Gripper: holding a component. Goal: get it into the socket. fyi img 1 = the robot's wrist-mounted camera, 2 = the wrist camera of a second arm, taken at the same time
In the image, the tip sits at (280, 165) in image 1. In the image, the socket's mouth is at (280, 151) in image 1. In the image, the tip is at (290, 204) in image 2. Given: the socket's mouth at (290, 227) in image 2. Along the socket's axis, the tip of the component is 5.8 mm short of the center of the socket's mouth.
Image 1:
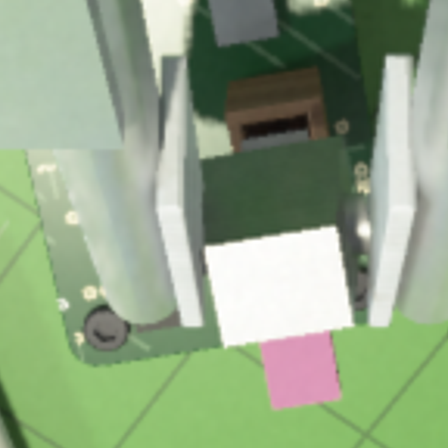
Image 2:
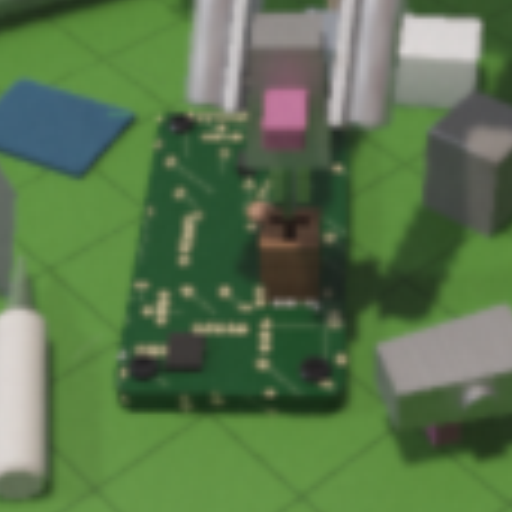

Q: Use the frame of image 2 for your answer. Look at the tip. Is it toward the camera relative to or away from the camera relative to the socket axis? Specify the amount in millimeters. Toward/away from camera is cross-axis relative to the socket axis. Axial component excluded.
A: 0.0 mm
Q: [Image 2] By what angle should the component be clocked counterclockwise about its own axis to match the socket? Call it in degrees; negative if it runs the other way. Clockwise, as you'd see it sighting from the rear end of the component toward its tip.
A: 0
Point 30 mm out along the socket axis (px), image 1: (279, 234)
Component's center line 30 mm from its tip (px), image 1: (279, 252)
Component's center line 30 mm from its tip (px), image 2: (287, 76)
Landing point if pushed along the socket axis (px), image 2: (290, 227)
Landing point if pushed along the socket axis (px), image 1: (280, 151)
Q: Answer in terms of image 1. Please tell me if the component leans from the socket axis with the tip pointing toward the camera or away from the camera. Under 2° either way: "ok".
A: ok
